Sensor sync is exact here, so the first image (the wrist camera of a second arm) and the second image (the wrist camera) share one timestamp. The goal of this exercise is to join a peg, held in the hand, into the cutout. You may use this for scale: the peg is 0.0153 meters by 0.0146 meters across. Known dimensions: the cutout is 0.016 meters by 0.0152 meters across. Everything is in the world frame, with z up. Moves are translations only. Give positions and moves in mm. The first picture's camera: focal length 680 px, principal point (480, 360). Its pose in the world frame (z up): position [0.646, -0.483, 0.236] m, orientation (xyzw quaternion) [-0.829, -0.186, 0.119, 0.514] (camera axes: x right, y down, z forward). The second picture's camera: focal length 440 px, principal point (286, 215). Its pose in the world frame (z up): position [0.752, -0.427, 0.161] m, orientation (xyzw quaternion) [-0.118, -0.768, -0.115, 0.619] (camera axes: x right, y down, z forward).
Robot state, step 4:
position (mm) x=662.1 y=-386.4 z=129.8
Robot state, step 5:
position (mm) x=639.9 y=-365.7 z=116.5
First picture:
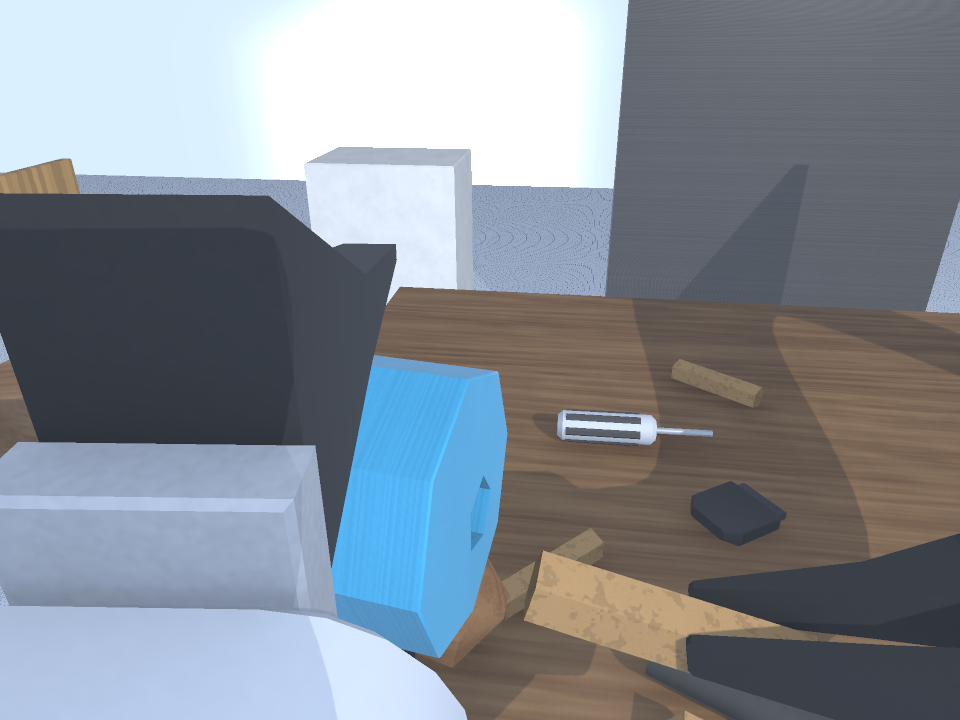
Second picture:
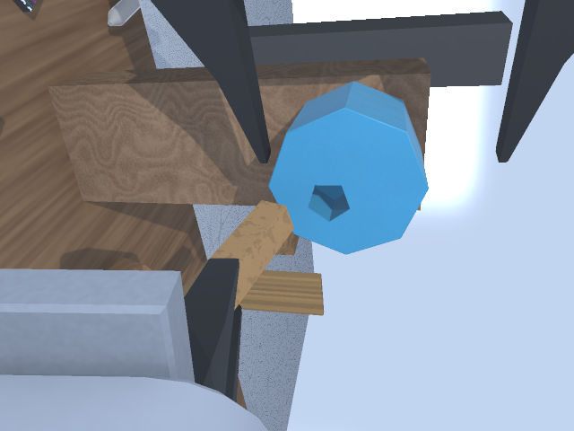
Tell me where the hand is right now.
x=639.9 y=-365.7 z=116.5

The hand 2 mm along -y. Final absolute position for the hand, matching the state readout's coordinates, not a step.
x=639.9 y=-367.7 z=116.5

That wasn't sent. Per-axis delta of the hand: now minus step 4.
x=-22.2 y=20.7 z=-13.3
